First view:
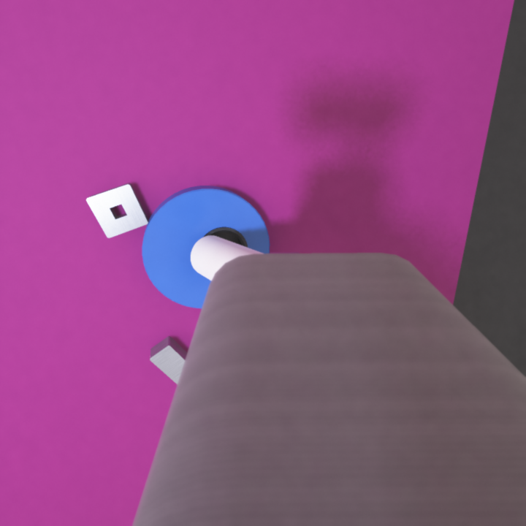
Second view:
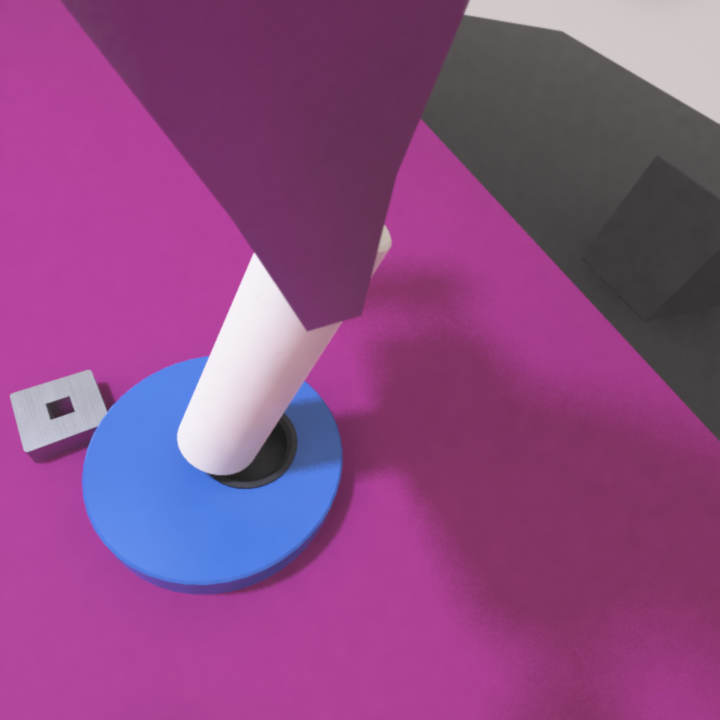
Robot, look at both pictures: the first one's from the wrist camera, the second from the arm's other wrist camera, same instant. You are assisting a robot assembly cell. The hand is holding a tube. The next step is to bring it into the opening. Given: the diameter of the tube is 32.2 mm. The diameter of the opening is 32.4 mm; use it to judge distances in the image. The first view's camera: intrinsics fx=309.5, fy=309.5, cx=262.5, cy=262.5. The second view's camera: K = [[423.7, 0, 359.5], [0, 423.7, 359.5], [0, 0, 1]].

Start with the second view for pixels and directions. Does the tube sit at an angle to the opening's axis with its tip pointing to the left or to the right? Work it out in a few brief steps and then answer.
Tip at (219, 439)
50 mm back along its center line: (263, 357)
If it were straight, that would be at (210, 365)
The difference has a component of 53.0 px to the right
At about 3.15 px/mm, that's 53.0 / 3.15 = 16.8 mm
Its back end leans asin(16.8 / 50) = 20° that way, so its tip points to the left
Answer: Left
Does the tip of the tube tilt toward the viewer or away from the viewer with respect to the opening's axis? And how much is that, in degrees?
Toward, 6°
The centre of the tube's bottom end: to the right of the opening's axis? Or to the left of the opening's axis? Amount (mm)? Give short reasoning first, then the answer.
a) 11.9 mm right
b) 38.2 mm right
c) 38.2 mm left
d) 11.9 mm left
Tip at (219, 439), opening at (249, 441)
Gap along the axis ≈ 5.8 mm
Pushed straight in, it lands at (219, 446)
Its miss has a component of 29.6 px to the left
Scale that way ≈ 2.48 px/mm
Offset = 29.6 / 2.48 = 11.9 mm
Answer: d
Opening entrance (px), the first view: (223, 251)
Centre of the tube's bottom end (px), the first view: (209, 255)
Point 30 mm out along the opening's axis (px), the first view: (230, 265)
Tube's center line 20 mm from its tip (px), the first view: (222, 261)
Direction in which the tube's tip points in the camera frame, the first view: [-0.59, -0.24, 0.77]
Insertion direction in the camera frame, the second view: [-0.20, 0.62, 0.76]
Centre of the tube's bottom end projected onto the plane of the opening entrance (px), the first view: (208, 253)
